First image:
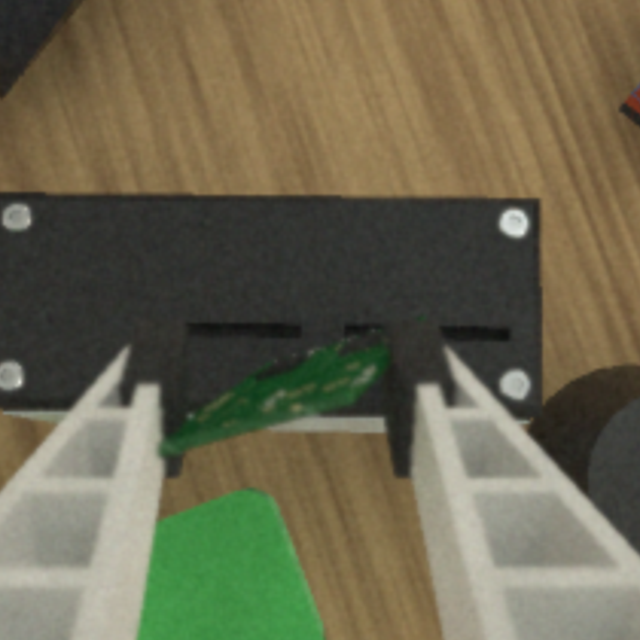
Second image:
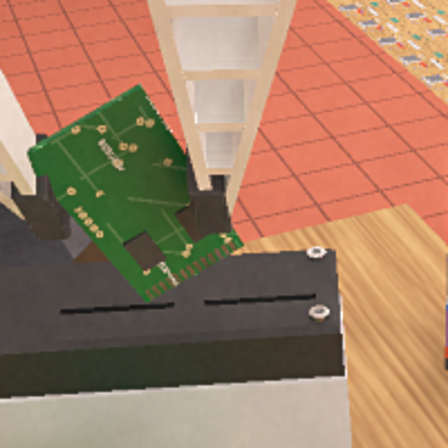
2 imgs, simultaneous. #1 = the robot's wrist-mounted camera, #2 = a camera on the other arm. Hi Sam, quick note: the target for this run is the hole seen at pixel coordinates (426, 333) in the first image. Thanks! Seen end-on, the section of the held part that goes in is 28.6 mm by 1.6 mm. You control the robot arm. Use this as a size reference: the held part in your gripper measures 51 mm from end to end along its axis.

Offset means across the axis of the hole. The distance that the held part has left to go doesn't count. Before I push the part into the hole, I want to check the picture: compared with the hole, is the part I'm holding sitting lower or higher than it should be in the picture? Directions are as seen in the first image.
lower
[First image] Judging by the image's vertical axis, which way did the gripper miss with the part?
Down
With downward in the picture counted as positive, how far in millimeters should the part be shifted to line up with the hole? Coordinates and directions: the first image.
-3.3 mm
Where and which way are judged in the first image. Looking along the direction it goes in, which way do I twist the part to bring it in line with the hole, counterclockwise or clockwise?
Twist it 18° clockwise.
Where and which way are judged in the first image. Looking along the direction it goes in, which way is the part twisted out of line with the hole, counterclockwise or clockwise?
It's twisted 18° counterclockwise out of line.
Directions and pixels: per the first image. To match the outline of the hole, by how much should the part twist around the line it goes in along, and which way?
Clockwise, 18°.
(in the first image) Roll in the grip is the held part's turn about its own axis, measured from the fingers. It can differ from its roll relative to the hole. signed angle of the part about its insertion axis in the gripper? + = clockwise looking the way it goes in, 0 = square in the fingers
-20°
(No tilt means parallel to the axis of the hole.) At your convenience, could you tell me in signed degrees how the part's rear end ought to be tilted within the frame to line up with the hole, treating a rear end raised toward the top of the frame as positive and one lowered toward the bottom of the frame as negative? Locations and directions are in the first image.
+18°
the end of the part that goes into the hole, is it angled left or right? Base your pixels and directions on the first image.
right
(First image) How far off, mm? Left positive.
14.9 mm
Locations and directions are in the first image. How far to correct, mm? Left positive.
-14.9 mm
